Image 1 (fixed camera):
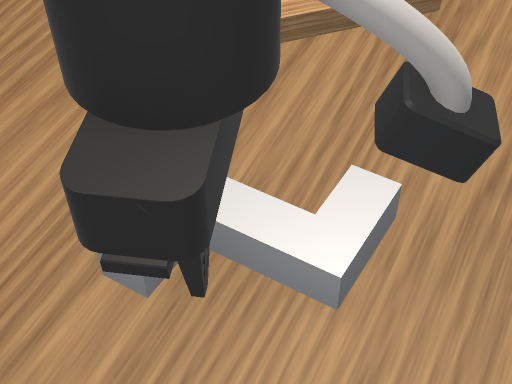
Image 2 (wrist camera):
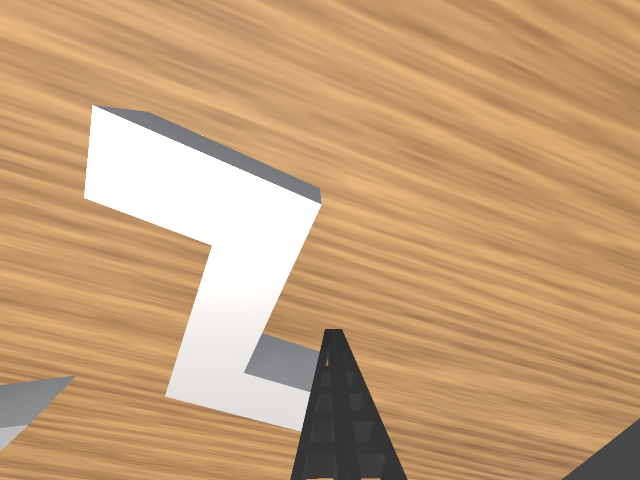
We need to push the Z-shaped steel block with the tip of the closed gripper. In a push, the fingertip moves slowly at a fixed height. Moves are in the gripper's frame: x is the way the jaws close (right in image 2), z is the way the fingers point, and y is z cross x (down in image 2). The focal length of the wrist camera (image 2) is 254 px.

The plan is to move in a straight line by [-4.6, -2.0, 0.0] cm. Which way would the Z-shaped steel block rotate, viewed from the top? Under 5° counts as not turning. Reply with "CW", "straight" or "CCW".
straight

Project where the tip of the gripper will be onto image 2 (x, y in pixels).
[227, 297]

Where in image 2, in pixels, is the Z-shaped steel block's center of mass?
[238, 297]

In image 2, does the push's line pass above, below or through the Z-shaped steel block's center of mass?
Through it
